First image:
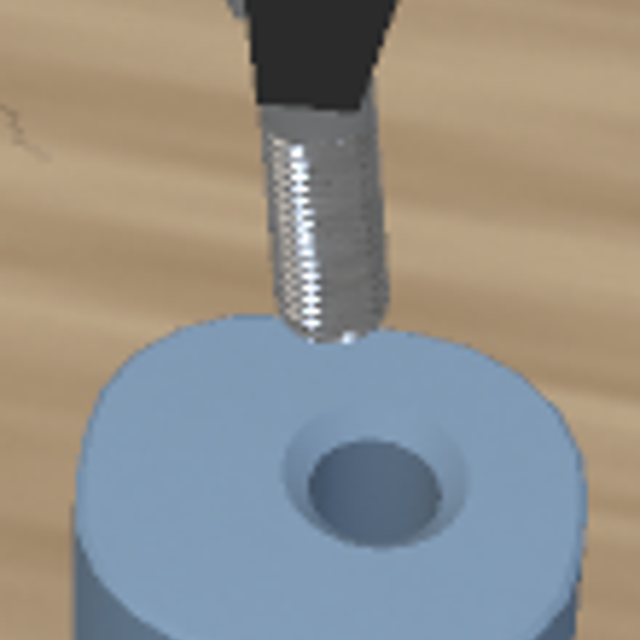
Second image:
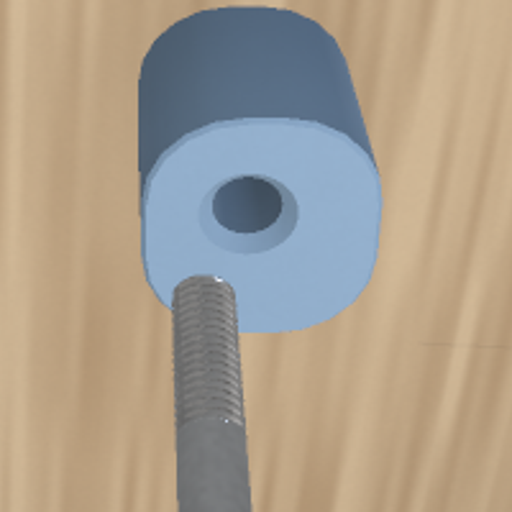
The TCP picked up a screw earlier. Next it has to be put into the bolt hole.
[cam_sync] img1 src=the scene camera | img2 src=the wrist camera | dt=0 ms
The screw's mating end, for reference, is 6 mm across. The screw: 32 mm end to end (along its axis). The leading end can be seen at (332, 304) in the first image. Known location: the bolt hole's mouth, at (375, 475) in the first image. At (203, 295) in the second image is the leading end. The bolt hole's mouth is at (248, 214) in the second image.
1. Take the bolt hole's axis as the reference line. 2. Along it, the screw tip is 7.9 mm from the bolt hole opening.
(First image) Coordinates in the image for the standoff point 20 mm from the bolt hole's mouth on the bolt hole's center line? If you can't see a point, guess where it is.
(392, 234)
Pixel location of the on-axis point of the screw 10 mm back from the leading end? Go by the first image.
(322, 178)
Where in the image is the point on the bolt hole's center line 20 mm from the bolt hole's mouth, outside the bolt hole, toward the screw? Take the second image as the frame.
(270, 367)
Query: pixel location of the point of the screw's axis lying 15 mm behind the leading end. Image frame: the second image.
(210, 432)
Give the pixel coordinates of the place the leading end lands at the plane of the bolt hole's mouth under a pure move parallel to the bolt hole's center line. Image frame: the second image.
(198, 239)
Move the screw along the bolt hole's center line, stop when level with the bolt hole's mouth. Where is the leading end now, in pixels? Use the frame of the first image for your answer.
(327, 397)
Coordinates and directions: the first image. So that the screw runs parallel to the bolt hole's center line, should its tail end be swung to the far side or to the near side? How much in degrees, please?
1.4° to the near side
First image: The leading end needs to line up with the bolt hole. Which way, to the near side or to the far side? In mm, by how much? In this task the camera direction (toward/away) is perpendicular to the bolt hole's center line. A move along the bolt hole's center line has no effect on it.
4.9 mm to the near side
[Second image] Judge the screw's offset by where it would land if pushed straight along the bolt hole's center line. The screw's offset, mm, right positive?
-5.1 mm
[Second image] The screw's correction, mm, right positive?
5.1 mm
